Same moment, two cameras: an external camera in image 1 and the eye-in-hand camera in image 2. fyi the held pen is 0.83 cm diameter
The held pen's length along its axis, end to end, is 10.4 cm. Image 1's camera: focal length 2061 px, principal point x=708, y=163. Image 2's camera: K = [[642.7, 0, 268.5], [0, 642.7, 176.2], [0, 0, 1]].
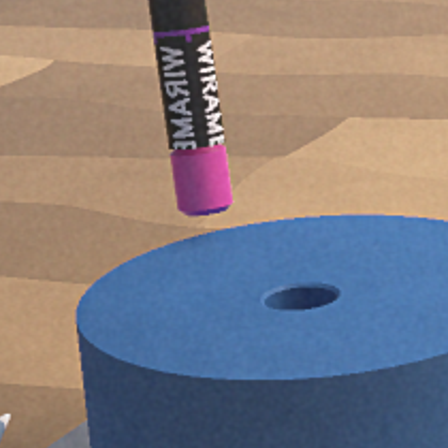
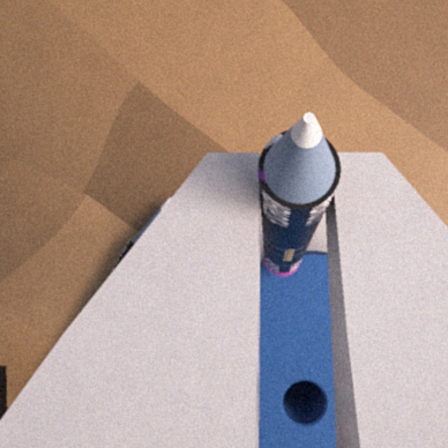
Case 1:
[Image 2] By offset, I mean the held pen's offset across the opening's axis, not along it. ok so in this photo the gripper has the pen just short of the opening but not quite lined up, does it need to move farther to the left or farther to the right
farther to the right

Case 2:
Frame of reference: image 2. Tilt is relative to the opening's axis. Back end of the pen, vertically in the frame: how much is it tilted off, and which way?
9°, up

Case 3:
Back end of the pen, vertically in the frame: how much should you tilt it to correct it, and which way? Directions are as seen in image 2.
9°, down

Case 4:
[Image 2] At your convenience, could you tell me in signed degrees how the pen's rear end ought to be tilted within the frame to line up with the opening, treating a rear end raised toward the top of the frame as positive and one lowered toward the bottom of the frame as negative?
-9°

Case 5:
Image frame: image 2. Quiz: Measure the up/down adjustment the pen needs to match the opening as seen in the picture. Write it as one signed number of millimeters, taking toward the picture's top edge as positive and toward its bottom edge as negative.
-33.8 mm

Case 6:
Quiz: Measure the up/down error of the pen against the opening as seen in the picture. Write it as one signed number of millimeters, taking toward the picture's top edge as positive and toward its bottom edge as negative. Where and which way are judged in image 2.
+33.8 mm

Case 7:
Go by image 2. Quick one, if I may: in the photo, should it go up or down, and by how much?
Down, 33.8 mm
